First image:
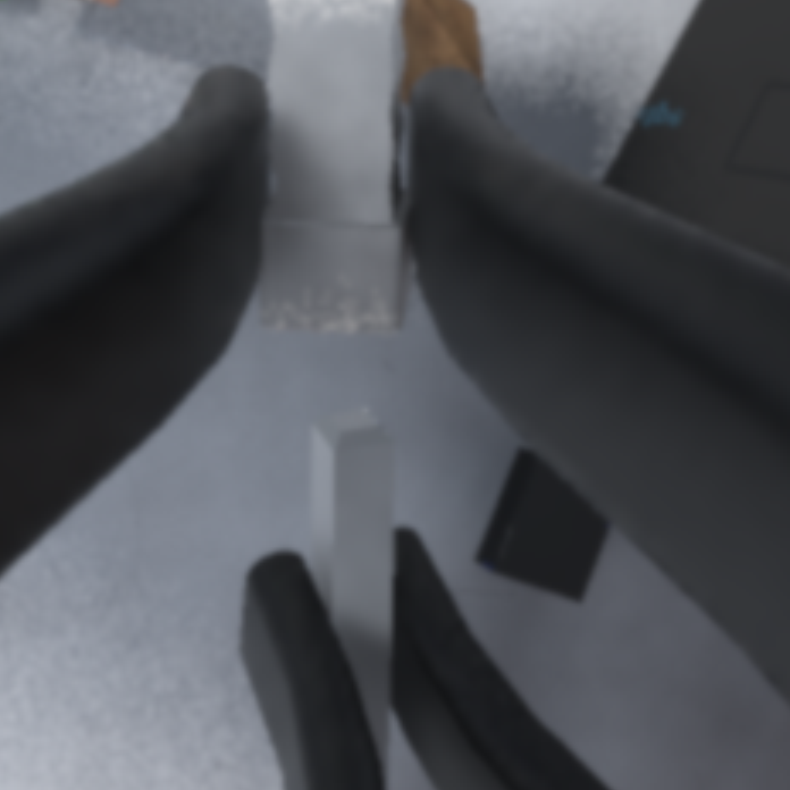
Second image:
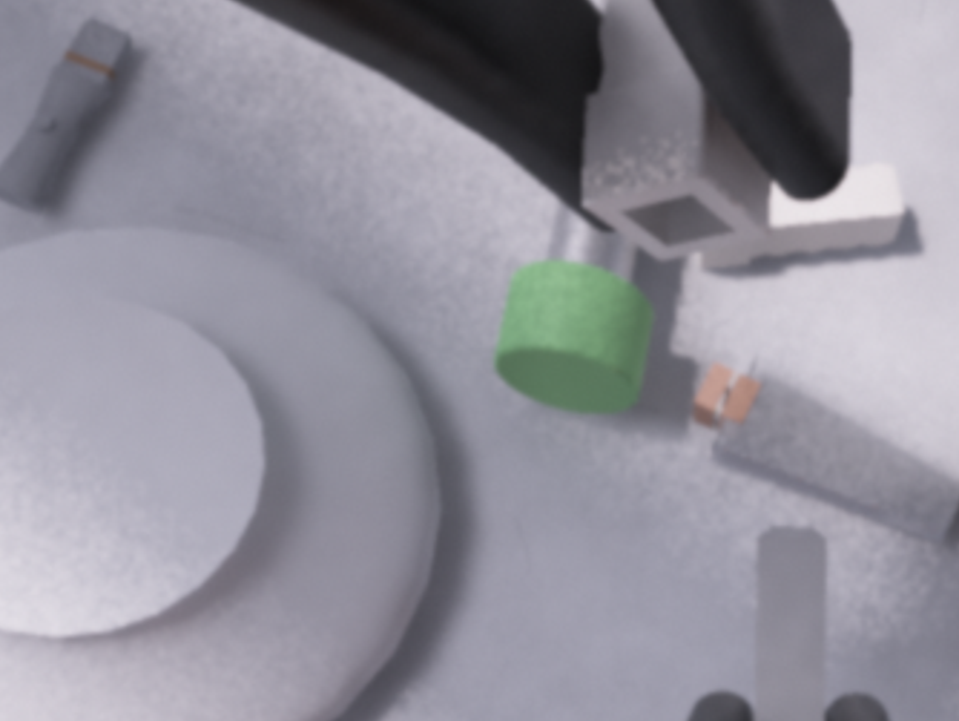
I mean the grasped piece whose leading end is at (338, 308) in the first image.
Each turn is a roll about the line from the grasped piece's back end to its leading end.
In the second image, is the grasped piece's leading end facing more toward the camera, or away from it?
toward
